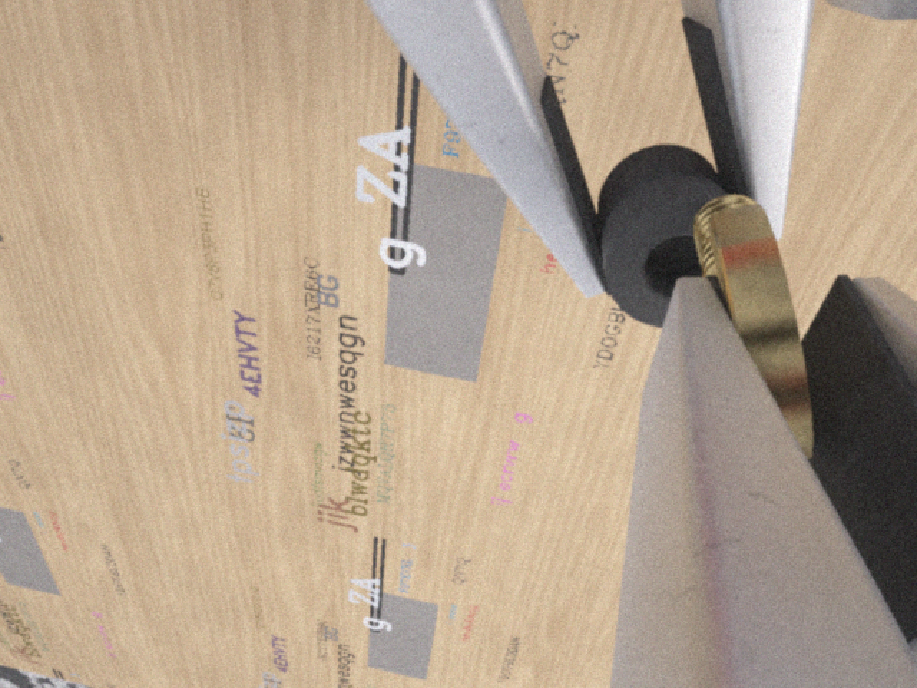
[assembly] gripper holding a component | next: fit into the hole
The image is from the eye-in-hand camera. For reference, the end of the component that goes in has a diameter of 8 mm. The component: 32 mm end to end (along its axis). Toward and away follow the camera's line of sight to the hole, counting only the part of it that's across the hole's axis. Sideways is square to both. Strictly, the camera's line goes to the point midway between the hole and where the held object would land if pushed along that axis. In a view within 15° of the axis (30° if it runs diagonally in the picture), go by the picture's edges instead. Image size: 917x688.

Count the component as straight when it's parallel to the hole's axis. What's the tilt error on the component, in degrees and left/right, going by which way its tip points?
6.8° right
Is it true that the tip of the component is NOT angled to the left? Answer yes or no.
yes
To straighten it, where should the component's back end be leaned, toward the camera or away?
It should be leaned toward the camera.
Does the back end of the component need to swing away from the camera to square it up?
No
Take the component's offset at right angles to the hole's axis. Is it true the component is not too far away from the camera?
Yes
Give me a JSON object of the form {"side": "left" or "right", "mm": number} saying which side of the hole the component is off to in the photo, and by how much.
{"side": "right", "mm": 7}
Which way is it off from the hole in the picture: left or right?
Right
